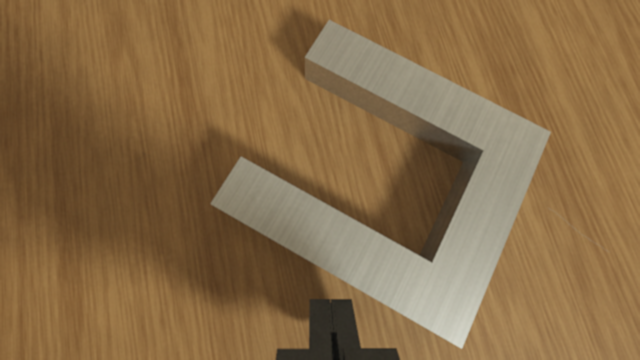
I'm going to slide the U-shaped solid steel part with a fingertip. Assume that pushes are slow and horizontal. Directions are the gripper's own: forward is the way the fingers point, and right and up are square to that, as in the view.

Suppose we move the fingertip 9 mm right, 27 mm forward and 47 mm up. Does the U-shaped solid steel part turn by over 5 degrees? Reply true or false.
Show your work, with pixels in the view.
The push goes from (329, 318) to (348, 201).
In the view, it goes mostly up.
The center of mass is at (400, 180).
The push's line passes left of the center of mass.
Pushing up, left of the center of mass, turns it clockwise.
Answer: true

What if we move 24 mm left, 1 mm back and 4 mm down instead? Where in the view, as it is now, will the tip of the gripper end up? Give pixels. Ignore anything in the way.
(277, 328)
